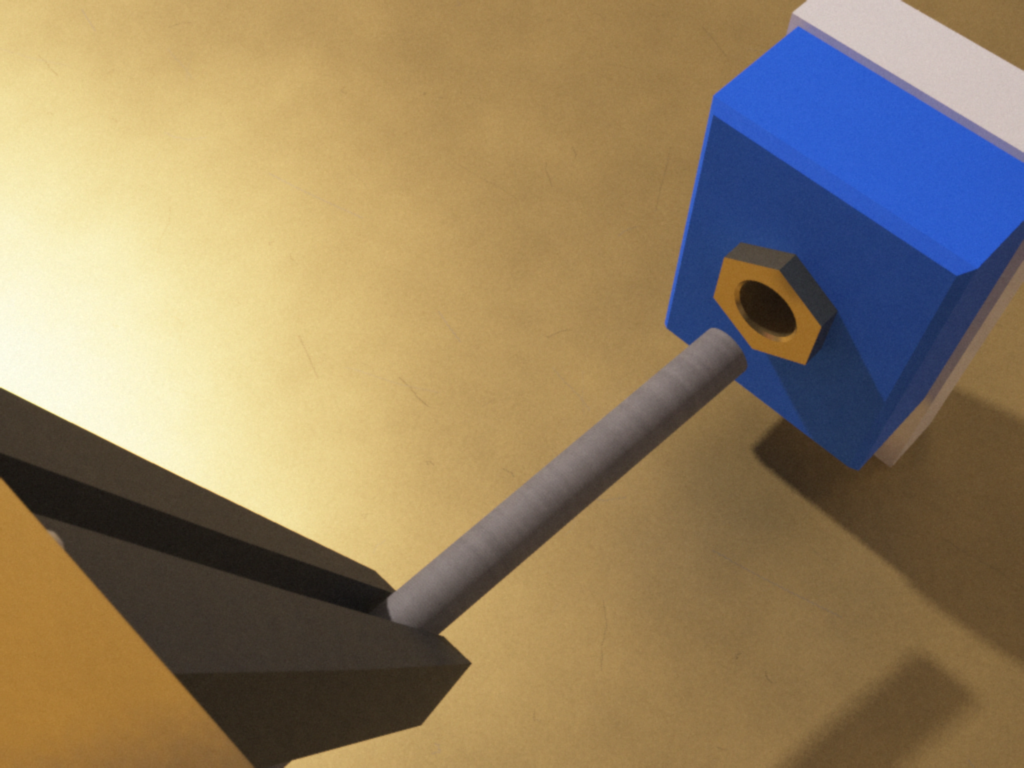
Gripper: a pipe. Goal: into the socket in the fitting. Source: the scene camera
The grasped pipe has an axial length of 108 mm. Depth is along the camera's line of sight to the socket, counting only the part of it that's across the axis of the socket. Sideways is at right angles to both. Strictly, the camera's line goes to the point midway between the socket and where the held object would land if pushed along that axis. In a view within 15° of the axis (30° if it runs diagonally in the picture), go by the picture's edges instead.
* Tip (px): (726, 350)
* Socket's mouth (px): (764, 311)
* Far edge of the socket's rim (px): (751, 324)
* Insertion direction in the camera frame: [0.70, -0.61, 0.37]
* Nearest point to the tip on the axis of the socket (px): (725, 349)
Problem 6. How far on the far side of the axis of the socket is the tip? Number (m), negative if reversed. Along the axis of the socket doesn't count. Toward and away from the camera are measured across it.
-0.0001
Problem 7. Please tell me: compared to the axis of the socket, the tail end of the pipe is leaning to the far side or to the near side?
Far side
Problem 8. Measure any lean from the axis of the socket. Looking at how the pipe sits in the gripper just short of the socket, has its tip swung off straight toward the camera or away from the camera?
Its tip has swung 6° toward the camera.
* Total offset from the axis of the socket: 0.0003 m
